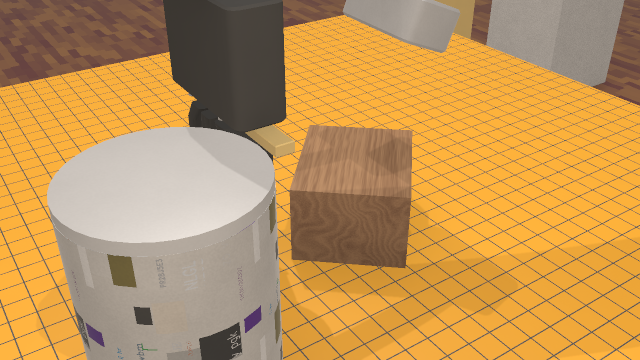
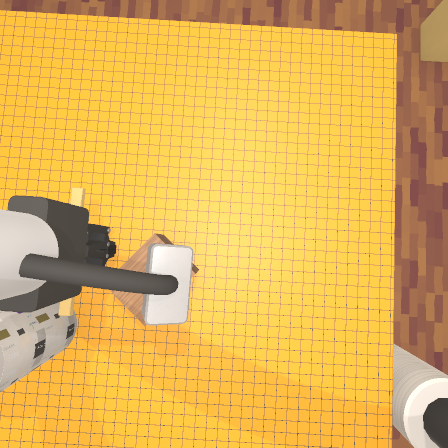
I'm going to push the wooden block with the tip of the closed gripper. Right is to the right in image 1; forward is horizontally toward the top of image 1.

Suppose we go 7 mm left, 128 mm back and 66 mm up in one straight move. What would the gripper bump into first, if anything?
The can
